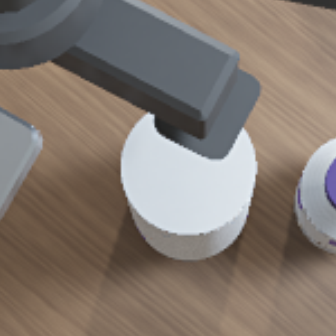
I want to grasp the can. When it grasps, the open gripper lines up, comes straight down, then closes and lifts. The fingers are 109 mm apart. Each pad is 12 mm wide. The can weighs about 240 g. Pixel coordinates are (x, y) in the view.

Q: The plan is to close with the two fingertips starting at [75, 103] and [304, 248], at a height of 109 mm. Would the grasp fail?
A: No
